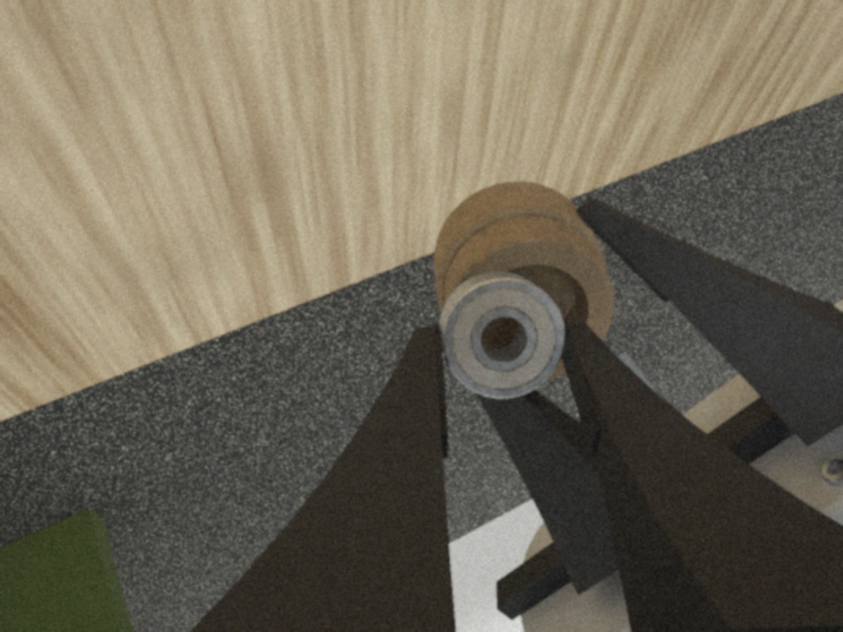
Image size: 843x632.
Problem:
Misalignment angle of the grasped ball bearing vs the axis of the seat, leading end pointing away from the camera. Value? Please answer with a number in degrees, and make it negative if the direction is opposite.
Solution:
19

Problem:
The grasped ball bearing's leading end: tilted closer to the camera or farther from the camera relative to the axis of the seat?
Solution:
Farther

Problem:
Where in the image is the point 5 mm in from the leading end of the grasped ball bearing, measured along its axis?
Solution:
(500, 334)

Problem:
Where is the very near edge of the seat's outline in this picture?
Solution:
(518, 267)

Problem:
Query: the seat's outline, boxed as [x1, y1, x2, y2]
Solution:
[474, 265, 588, 363]

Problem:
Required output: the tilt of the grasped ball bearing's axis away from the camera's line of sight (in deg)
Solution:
14°

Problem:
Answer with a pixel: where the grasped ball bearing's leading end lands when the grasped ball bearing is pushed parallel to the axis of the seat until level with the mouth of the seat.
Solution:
(494, 318)

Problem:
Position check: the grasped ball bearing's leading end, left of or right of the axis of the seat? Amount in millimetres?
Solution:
Left, 6.0 mm

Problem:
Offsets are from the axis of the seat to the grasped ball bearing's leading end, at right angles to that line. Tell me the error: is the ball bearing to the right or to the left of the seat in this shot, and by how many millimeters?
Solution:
To the left, 6.0 millimeters

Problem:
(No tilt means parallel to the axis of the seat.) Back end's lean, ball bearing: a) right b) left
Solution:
a

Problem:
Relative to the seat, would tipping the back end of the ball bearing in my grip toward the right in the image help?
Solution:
No

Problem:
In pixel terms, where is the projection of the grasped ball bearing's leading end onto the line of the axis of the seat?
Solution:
(534, 326)

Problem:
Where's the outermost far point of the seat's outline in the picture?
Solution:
(542, 361)

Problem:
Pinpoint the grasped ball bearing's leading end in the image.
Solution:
(496, 328)

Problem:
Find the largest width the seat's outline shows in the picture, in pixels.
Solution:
116 px

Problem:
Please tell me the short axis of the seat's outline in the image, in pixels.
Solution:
97 px

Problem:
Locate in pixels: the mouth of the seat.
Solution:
(531, 316)

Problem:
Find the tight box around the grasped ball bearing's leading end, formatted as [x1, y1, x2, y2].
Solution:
[439, 271, 552, 382]

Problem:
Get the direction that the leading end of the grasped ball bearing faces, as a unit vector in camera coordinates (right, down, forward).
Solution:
[-0.02, -0.19, 0.98]

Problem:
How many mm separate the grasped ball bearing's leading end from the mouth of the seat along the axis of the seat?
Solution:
3.2 mm

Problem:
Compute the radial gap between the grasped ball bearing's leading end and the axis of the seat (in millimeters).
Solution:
6.1 mm
